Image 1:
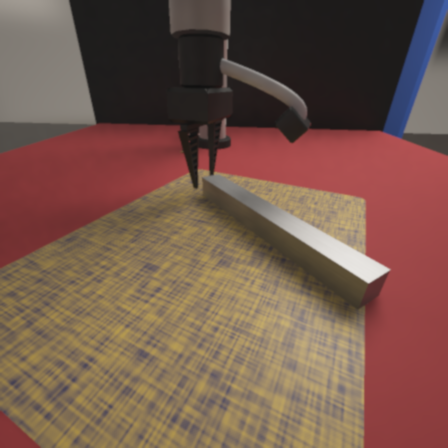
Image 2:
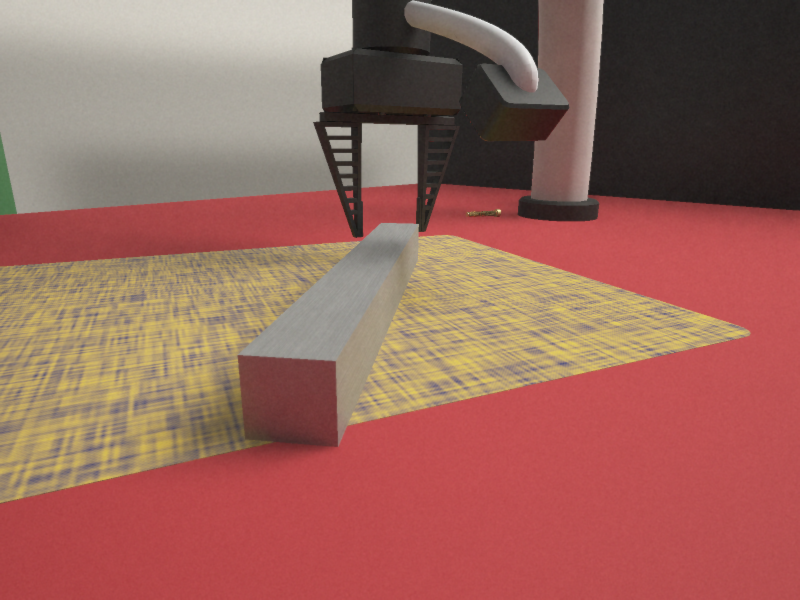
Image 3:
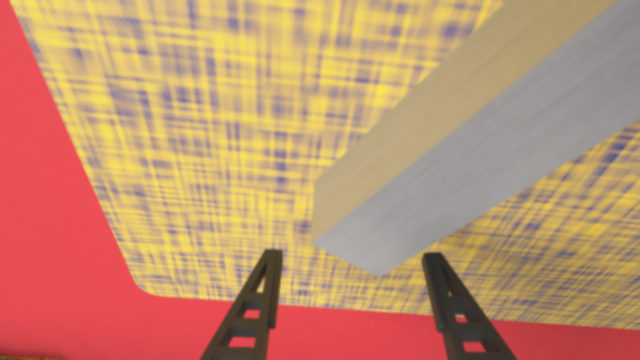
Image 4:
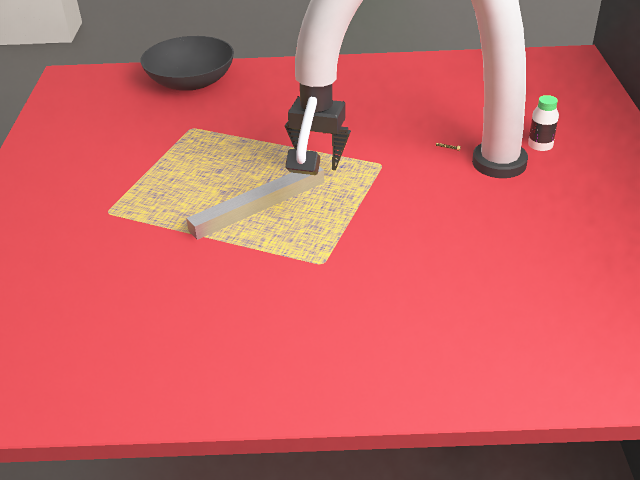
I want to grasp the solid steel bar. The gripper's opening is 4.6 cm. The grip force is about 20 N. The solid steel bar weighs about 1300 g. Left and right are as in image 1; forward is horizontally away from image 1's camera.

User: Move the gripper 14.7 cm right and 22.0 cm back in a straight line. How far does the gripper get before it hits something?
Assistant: About 1.8 cm
